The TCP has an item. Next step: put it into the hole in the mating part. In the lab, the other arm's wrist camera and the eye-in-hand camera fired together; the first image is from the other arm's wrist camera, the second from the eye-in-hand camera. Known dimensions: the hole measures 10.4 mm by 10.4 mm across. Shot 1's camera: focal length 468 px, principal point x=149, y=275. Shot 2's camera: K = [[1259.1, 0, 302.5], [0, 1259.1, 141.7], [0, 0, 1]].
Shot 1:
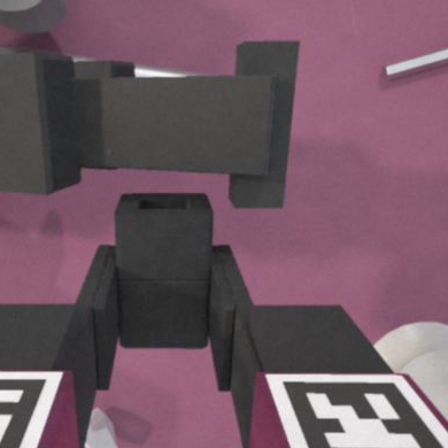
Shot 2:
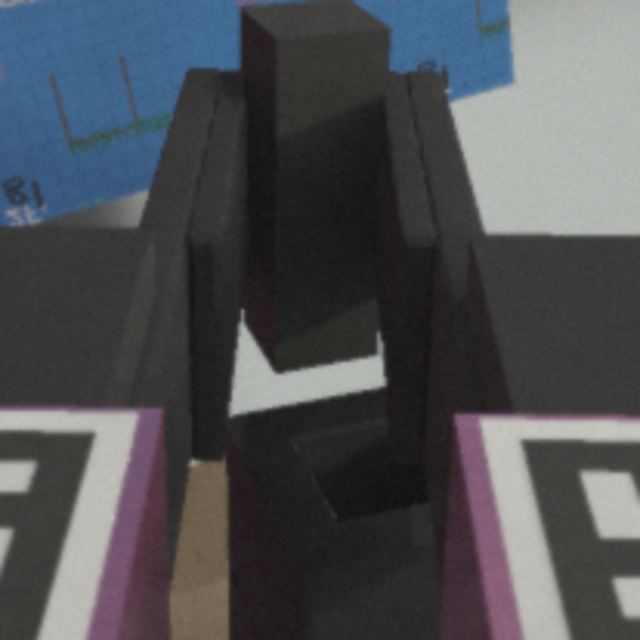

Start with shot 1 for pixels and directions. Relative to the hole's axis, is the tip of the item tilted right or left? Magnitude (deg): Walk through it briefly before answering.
Tip at x=254, y=202
30 mm back along its center line: x=266, y=47
If it were straight, that would be at x=266, y=47
The difference has a component of 0.1 px right
At about 5.38 px/mm, that's 0.1 / 5.38 = 0.0 mm
Its rear end leans asin(0.0 / 30) = 0° that way
Final answer: 0°

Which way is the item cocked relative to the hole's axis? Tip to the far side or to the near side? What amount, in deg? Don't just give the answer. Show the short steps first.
If it were straight, the item would be seen about 77° from end-on
It's seen about 77° from end-on
Its rear end leans 77 - 77 = 0°
Final answer: 0°

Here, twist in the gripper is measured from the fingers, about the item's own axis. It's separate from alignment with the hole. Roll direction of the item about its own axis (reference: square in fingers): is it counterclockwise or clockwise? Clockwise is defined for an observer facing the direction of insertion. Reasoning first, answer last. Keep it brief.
Across its tip, its midline runs from x=231, y=203 to x=277, y=202
Square in the fingers, that would run from x=231, y=201 to x=277, y=204
So it's rolled about 21° counterclockwise
Final answer: Counterclockwise
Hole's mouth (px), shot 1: x=163, y=202
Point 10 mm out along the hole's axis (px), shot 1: x=164, y=155
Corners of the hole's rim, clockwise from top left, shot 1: x=141, y=197, x=186, y=197, x=188, y=208, x=138, y=208
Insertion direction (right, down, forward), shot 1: [0.01, 0.93, 0.37]
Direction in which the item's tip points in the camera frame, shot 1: [0.01, 0.93, 0.38]
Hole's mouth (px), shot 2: x=378, y=463
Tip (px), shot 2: x=308, y=338
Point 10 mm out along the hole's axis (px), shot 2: x=382, y=353
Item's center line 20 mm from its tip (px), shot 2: x=311, y=136
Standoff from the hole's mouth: 0.2 mm
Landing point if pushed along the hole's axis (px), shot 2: x=308, y=339
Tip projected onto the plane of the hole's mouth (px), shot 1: x=254, y=203
